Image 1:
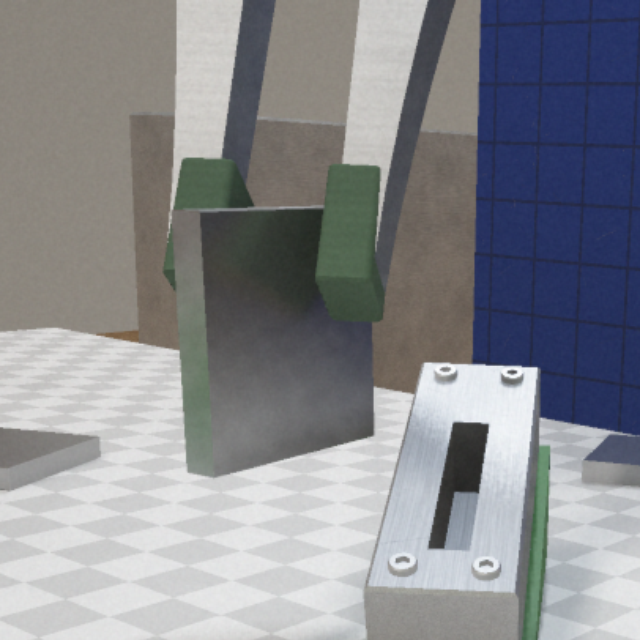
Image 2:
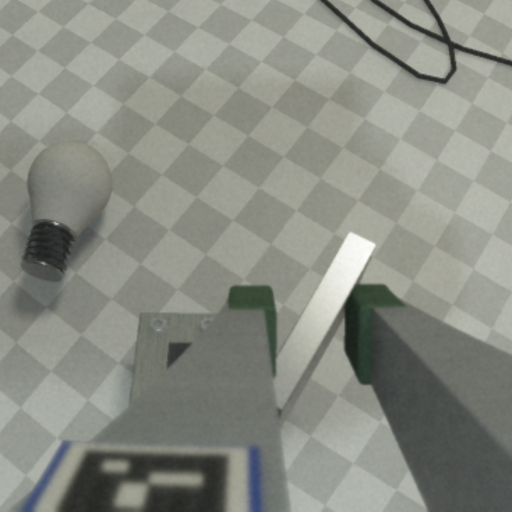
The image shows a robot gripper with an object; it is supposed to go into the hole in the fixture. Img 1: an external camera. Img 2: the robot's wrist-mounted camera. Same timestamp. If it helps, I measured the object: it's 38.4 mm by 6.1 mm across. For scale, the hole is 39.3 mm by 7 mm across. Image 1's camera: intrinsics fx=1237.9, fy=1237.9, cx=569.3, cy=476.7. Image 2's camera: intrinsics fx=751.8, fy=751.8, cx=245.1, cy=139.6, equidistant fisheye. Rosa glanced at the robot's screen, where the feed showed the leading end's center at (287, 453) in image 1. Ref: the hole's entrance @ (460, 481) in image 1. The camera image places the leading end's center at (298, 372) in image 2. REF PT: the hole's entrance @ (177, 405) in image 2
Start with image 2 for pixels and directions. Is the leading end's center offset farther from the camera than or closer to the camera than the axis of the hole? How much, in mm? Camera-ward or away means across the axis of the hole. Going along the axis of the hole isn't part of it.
farther, 4.1 mm
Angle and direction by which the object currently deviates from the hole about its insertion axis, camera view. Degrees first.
30° clockwise
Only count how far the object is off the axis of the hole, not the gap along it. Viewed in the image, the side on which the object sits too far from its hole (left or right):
Right
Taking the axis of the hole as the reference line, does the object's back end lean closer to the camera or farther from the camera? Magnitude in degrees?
closer, 20°
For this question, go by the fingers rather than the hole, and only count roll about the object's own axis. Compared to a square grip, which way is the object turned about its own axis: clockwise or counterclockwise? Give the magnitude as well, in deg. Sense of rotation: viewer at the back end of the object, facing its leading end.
clockwise, 30°
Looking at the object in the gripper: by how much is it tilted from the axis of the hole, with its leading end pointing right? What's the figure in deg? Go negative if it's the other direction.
-1
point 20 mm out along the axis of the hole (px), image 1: (459, 383)
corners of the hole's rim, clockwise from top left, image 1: (453, 421), (489, 423), (470, 550), (427, 549)
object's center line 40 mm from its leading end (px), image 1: (277, 212)
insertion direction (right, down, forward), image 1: [-0.03, 0.82, 0.57]
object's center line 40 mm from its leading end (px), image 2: (317, 318)
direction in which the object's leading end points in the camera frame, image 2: [-0.03, 0.54, 0.84]
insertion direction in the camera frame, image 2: [0.00, 0.80, 0.60]
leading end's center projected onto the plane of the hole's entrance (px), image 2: (296, 390)
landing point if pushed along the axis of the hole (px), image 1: (291, 489)
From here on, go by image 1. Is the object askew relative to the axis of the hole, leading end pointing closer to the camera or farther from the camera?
closer
